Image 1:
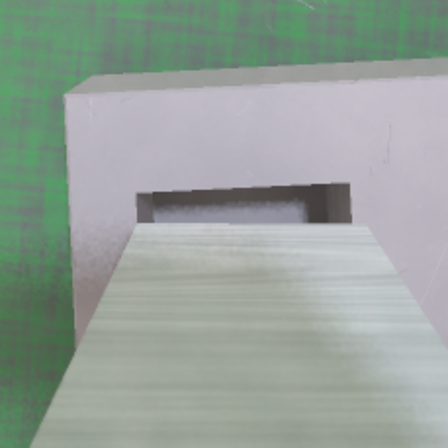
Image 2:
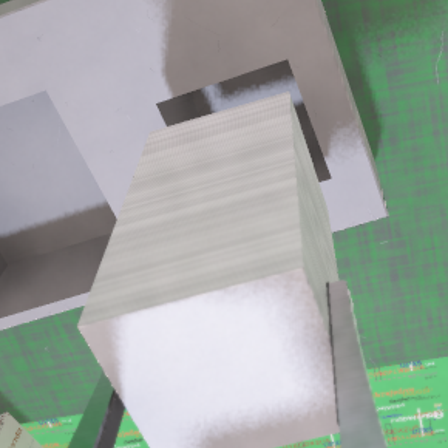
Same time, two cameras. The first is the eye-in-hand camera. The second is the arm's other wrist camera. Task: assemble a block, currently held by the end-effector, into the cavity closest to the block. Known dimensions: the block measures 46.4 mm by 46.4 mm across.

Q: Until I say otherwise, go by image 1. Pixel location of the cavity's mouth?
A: (248, 295)

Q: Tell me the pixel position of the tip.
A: (252, 339)

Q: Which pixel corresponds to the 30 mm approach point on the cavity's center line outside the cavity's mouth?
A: (254, 353)

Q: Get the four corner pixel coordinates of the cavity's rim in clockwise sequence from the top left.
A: (135, 193), (349, 182), (361, 399), (146, 409)

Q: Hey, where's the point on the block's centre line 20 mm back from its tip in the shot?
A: (254, 384)

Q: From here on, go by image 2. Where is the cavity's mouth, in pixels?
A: (246, 142)

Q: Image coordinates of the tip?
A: (242, 172)

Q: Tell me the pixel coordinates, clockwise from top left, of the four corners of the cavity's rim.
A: (155, 103), (287, 59), (331, 178), (209, 216)

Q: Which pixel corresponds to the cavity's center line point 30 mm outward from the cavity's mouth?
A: (240, 182)

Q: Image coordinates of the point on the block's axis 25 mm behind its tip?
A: (239, 213)

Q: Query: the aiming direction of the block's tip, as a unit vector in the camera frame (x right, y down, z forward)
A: [-0.04, -0.45, 0.89]

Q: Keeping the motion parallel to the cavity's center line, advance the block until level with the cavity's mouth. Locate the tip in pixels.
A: (246, 141)

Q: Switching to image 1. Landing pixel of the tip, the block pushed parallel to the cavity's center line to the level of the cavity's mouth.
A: (247, 296)

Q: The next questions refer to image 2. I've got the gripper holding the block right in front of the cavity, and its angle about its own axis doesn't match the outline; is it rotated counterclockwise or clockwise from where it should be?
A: It's rotated 3° clockwise from where it should be.

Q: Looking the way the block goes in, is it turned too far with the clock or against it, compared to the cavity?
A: With it

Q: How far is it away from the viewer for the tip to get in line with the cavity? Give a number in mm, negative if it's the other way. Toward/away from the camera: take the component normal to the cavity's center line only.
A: 0.2

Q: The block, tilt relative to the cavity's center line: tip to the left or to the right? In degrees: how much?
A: 2° left

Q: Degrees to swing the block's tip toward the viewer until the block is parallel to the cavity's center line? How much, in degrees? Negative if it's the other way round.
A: -1
